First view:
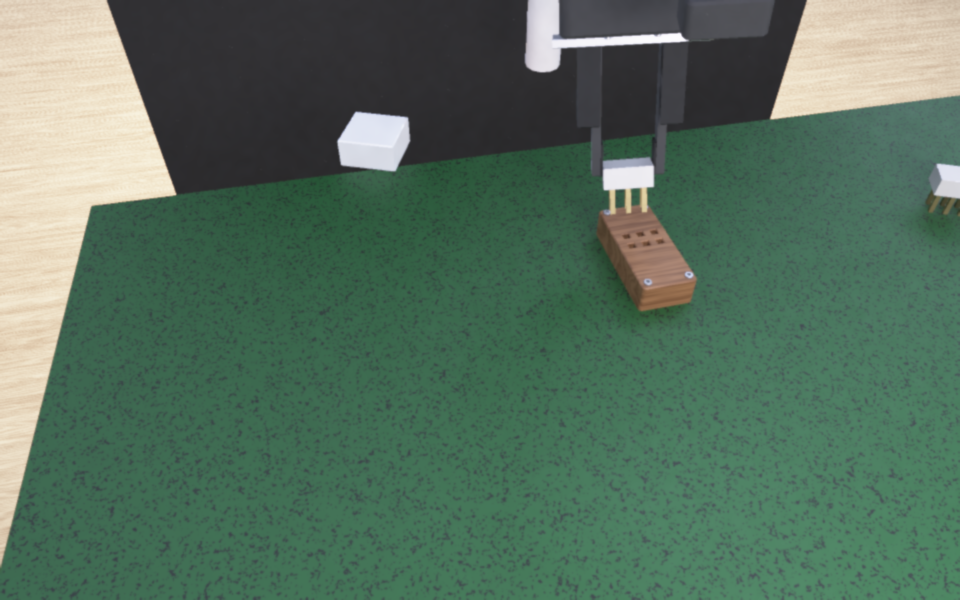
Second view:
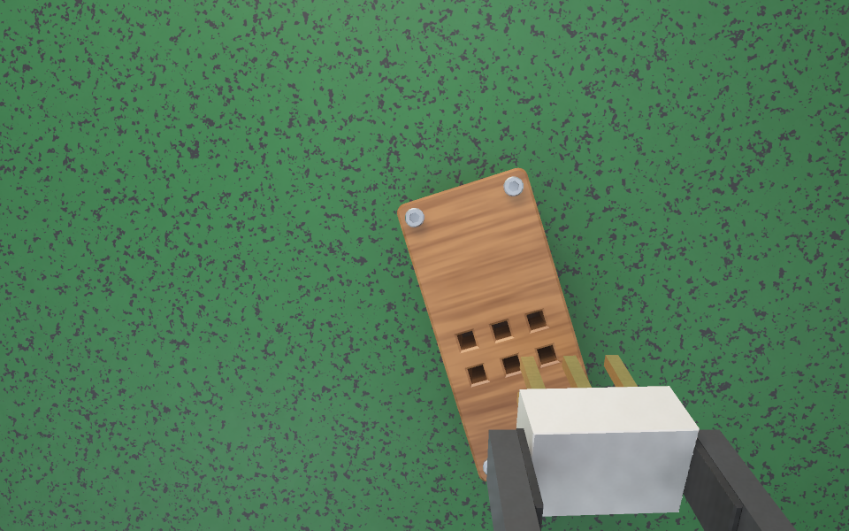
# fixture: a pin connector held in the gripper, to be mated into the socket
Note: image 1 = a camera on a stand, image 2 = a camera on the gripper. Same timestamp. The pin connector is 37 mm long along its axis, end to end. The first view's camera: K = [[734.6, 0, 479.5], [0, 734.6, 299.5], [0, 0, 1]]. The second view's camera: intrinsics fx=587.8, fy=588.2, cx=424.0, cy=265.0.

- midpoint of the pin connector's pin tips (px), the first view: (627, 209)
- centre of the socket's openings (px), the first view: (643, 238)
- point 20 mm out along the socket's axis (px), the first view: (647, 218)
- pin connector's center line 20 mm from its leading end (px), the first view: (627, 185)
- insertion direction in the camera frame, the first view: [0.00, 0.71, 0.70]
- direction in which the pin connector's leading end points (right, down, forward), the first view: [0.10, 0.90, 0.42]
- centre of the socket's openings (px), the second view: (506, 348)
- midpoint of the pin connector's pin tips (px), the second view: (566, 378)
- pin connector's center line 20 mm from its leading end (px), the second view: (587, 424)
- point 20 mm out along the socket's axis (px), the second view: (510, 363)
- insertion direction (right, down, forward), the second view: [0.09, -0.09, 0.99]
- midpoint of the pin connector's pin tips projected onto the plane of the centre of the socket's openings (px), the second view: (554, 356)
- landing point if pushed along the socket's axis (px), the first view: (623, 235)
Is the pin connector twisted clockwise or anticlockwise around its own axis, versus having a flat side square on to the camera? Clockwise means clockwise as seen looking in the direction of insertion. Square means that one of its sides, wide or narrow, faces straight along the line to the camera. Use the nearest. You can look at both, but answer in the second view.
clockwise
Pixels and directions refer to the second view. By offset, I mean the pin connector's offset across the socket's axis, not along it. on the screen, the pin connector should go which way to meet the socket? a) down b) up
b
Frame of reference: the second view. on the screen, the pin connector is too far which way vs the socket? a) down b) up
a
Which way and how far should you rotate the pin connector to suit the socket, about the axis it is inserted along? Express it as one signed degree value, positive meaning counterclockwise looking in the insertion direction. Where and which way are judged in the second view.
+18°
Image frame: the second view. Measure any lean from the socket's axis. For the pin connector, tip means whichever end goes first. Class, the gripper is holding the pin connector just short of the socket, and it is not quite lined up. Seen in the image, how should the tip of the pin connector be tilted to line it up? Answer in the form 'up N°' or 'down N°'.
down 19°
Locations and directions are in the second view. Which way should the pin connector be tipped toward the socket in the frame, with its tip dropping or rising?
dropping
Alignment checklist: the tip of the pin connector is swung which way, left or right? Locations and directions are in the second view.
left
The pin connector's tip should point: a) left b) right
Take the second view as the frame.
b
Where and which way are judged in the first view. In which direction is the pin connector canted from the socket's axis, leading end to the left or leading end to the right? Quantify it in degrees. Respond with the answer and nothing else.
11 deg right
